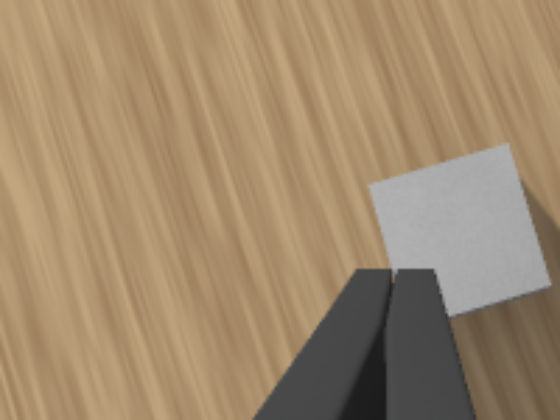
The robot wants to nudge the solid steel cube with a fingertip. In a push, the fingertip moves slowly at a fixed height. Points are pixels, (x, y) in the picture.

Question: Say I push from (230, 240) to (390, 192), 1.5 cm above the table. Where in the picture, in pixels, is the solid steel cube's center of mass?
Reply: (460, 239)

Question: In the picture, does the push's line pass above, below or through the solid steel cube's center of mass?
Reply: Above it

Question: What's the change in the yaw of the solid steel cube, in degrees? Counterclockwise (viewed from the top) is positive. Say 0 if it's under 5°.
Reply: -14
